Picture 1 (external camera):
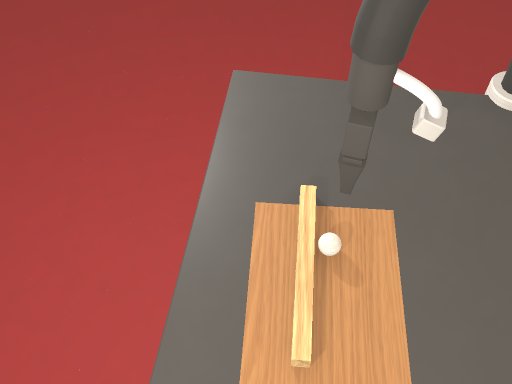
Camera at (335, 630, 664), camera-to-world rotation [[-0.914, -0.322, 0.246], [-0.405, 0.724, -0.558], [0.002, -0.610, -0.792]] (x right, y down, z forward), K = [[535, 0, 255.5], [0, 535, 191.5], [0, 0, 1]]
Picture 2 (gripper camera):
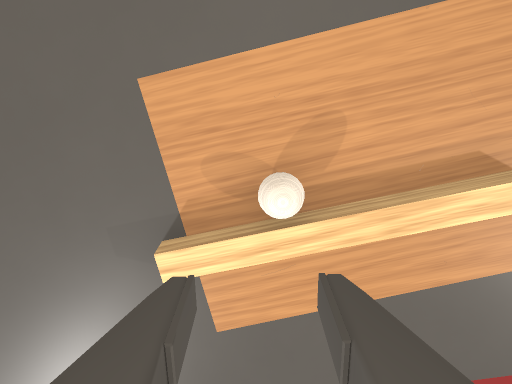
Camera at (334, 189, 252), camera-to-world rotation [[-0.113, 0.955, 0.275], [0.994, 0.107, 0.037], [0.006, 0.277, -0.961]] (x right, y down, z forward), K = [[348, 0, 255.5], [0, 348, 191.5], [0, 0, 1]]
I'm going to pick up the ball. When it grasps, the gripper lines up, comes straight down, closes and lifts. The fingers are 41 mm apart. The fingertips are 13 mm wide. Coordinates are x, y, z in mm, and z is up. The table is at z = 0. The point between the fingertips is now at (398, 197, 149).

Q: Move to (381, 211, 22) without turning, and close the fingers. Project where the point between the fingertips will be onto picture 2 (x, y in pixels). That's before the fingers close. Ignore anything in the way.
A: (278, 167)

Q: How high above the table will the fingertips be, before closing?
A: 22 mm

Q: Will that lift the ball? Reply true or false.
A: false

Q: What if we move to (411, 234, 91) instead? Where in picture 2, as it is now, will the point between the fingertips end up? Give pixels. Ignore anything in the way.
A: (323, 257)

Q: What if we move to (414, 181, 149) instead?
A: (206, 326)

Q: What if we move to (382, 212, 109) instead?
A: (293, 211)

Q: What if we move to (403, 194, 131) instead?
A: (246, 277)

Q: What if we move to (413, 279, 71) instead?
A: (395, 254)

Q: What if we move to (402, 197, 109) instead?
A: (255, 249)

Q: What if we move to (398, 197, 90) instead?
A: (255, 226)

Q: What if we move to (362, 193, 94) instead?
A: (254, 155)
